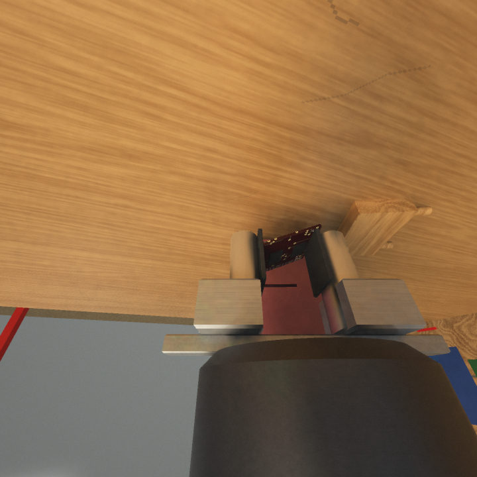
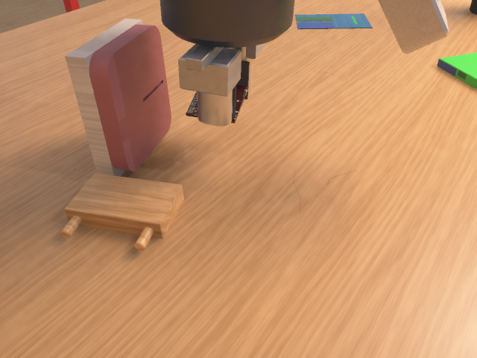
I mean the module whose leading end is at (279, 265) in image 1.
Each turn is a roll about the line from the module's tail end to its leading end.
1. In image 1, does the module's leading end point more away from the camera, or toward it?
away
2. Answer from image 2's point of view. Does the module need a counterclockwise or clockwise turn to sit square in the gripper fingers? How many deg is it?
clockwise, 21.0°
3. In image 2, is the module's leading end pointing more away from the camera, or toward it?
away
